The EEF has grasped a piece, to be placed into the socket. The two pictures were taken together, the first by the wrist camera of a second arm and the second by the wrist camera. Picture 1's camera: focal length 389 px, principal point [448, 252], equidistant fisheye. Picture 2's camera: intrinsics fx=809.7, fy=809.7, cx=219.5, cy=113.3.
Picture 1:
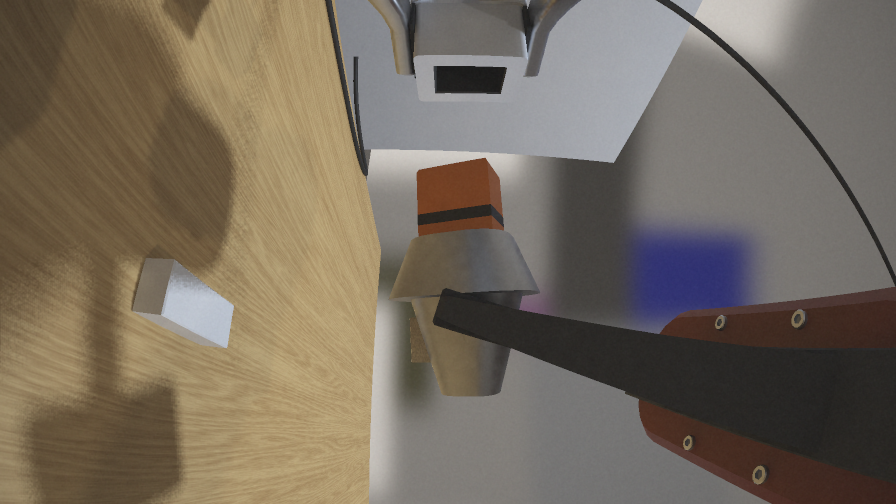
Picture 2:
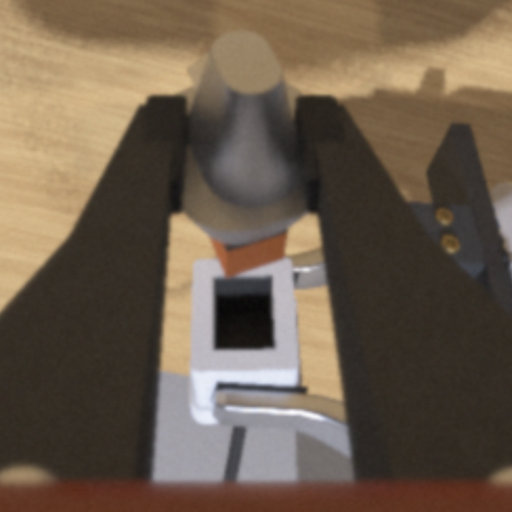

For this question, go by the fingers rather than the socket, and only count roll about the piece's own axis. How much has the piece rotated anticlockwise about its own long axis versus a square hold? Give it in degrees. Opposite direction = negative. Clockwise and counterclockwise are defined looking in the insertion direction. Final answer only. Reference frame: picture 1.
20

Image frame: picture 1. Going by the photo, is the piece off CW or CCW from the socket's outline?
It's off 20° CCW.

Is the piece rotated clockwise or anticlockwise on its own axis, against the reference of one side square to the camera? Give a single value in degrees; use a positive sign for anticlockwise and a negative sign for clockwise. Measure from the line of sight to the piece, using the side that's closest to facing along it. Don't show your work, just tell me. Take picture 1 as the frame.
17

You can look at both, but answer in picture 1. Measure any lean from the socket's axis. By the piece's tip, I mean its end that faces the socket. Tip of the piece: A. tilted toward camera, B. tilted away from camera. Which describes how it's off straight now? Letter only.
B

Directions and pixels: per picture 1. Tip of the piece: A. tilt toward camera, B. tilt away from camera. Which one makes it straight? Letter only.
A

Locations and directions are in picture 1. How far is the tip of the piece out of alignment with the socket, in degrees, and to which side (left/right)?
3 degrees, left

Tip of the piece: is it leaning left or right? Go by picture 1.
Left.

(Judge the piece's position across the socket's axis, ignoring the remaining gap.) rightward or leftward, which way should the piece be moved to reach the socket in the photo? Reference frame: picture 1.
rightward

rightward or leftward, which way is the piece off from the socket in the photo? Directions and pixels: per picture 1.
leftward

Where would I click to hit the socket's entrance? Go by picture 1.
[469, 80]

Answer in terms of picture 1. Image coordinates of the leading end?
[459, 172]

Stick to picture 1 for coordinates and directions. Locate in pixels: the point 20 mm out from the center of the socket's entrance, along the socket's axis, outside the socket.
[470, 150]

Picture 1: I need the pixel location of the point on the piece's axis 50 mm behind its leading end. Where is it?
[470, 391]

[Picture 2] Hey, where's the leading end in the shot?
[239, 235]

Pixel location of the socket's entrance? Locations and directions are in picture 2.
[243, 311]

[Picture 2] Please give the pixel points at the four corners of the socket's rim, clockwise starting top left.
[214, 278], [270, 276], [273, 347], [214, 349]

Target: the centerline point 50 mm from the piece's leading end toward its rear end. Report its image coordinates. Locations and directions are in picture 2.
[246, 62]

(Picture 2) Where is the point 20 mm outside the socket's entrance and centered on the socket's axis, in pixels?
[241, 262]

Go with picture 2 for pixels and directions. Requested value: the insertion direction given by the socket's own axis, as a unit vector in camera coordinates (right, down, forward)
[0.04, 0.67, 0.74]

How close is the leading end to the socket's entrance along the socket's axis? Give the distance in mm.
25.5 mm

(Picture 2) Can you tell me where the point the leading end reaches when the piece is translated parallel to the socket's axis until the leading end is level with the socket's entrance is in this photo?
[242, 300]

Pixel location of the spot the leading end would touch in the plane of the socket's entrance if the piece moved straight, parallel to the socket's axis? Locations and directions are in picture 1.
[458, 80]
